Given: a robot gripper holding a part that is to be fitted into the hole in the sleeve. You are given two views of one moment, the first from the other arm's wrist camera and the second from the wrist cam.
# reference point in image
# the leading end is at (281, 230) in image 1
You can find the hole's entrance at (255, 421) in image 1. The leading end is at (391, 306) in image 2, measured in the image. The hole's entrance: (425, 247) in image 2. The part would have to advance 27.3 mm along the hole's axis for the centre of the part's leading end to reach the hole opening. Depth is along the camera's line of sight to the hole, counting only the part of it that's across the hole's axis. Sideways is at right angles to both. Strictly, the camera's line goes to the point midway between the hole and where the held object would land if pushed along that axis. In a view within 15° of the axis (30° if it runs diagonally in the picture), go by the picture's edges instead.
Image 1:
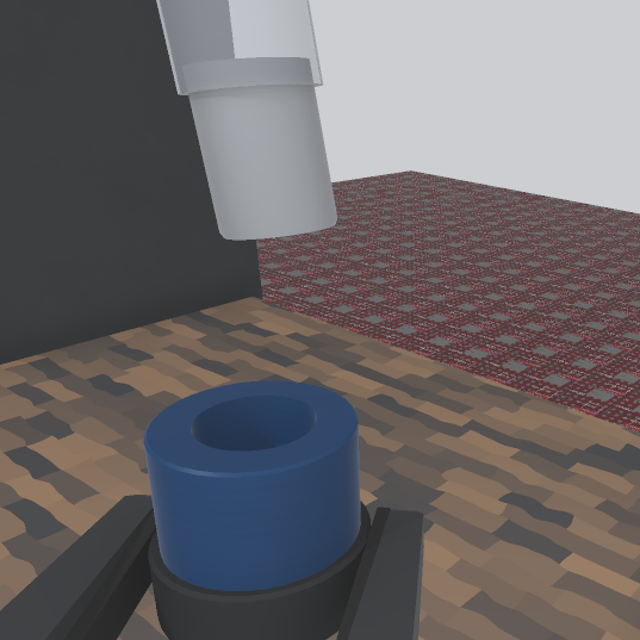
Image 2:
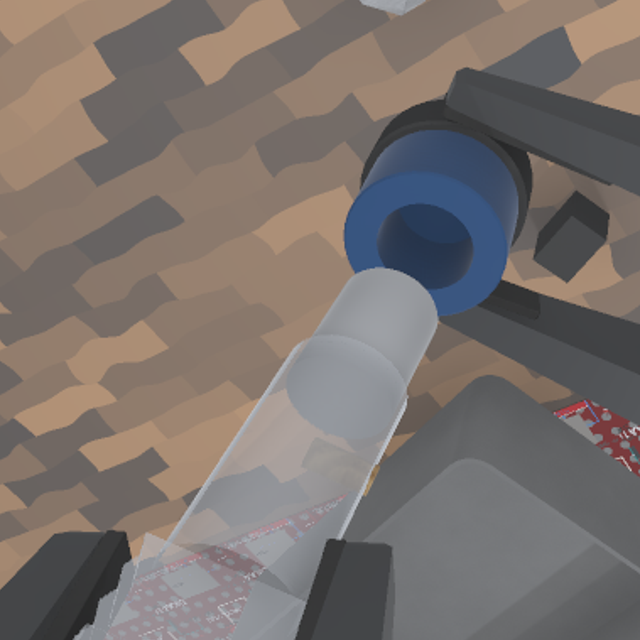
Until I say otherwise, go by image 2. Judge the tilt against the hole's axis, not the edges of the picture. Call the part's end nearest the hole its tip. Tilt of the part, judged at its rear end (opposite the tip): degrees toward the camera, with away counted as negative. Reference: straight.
-9°

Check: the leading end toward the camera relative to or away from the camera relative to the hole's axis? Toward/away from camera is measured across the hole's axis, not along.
toward

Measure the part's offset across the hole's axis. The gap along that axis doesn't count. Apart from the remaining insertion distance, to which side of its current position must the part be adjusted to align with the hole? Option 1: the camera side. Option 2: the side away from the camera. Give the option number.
2

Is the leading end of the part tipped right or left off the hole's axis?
right
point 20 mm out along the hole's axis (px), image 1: (244, 285)
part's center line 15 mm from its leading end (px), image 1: (256, 107)
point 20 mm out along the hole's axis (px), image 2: (401, 309)
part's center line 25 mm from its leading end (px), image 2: (323, 424)
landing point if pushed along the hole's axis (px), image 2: (425, 221)
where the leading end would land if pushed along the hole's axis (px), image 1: (292, 418)

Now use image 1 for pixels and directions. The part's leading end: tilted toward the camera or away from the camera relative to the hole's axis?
toward
